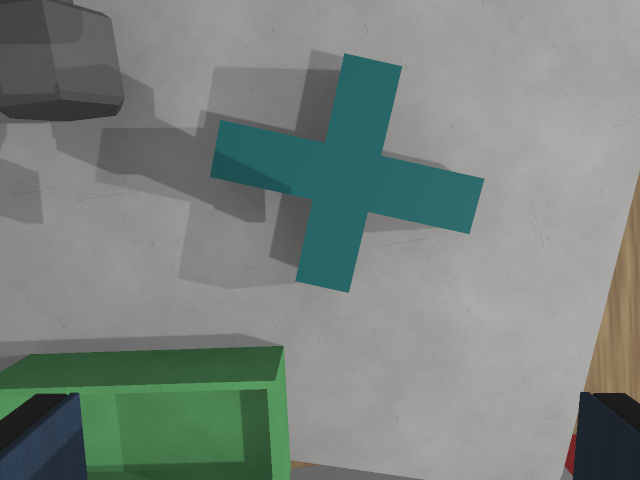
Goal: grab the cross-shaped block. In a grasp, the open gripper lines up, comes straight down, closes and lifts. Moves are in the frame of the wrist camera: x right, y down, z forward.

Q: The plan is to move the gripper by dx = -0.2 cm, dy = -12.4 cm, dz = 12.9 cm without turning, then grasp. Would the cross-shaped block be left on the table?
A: No.

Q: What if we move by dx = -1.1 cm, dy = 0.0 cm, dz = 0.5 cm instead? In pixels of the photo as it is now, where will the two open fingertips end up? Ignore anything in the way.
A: [44, 435] and [501, 435]
